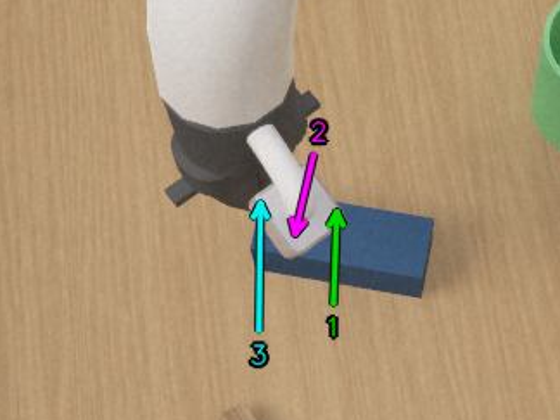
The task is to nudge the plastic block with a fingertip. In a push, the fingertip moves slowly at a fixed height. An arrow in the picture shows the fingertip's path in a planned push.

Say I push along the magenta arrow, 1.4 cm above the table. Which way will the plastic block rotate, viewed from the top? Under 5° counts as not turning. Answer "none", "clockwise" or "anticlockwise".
anticlockwise
